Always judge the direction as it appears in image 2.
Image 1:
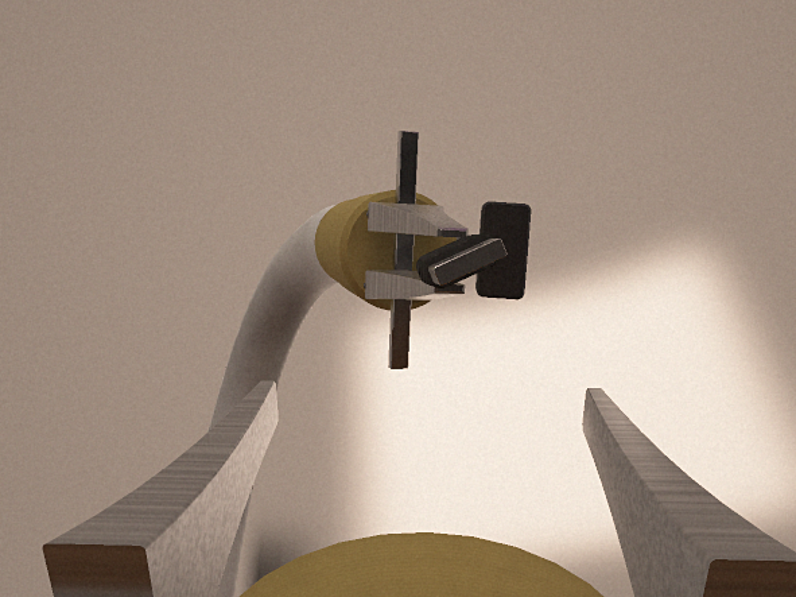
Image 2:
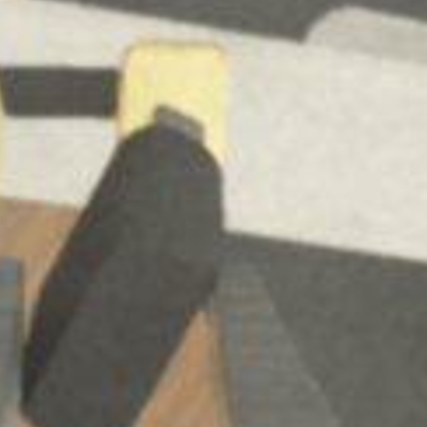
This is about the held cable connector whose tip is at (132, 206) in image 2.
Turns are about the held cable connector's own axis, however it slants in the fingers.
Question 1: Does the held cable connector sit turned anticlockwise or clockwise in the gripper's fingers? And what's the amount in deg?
26.1 degrees clockwise
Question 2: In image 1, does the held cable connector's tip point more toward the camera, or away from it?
Toward
